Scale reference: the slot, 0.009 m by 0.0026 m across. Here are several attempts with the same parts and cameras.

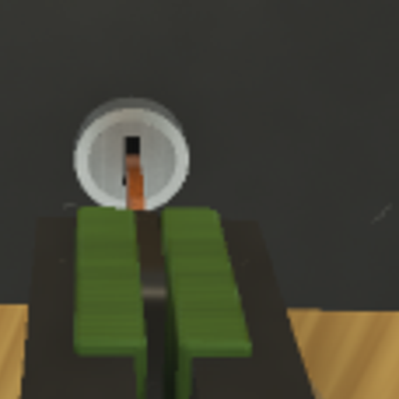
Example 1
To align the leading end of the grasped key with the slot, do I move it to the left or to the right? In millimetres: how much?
0 mm
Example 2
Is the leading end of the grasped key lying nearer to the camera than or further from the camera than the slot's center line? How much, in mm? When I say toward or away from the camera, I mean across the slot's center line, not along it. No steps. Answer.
0 mm
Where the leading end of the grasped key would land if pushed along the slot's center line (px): (131, 161)

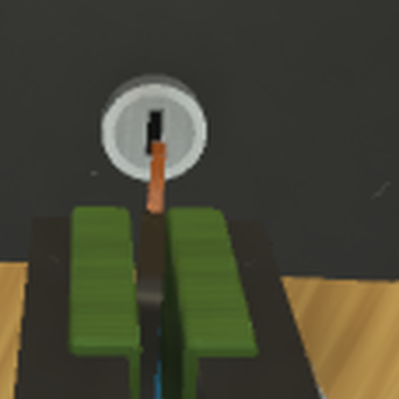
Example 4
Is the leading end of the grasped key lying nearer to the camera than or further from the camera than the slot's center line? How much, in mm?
4 mm nearer
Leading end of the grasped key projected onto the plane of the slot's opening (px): (153, 109)

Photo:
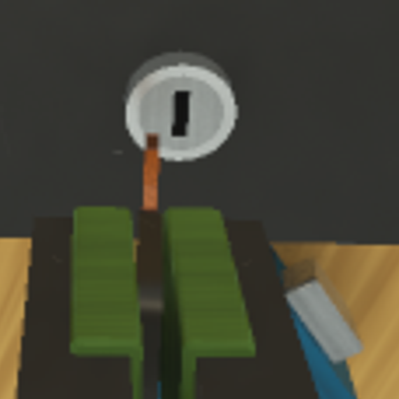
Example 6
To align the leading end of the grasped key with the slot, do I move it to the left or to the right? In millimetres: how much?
5 mm right
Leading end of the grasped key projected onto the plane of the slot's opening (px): (149, 114)

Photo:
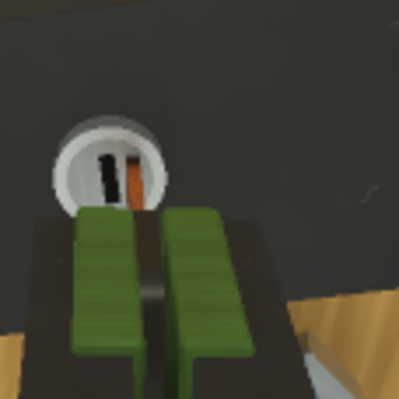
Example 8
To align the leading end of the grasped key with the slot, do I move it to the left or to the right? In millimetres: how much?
4 mm left
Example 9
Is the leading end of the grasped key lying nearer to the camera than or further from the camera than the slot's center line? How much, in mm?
3 mm nearer
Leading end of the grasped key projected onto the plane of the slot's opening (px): (131, 158)

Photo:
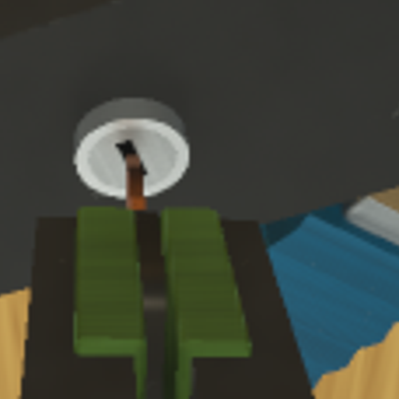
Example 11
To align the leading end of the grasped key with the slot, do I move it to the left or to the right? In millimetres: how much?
0 mm
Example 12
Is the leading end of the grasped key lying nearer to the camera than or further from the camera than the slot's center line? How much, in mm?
0 mm
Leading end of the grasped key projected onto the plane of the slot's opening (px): (131, 159)

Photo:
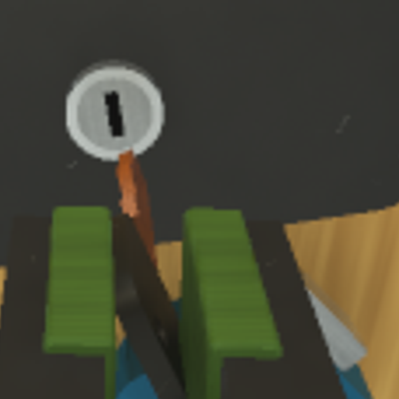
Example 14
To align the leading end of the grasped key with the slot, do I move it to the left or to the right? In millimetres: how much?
2 mm left
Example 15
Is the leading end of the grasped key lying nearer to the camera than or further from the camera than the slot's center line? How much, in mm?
3 mm nearer
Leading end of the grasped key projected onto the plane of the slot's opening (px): (124, 100)

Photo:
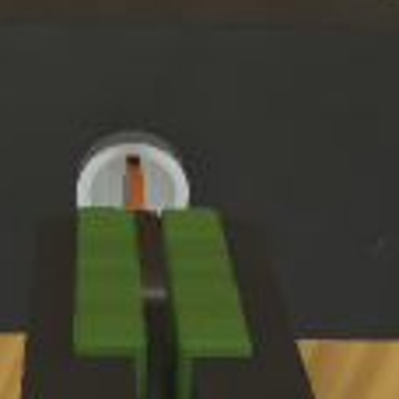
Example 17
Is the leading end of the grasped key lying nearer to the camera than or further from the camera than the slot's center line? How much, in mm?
6 mm nearer
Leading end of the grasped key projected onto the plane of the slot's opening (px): (131, 159)

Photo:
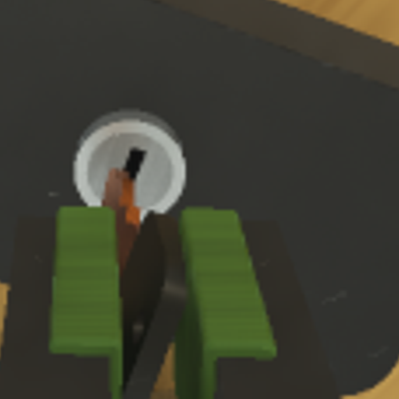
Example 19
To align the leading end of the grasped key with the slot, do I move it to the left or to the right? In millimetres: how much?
3 mm right
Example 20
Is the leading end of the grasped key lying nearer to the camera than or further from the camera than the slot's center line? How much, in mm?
1 mm nearer
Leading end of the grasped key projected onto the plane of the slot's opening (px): (114, 166)
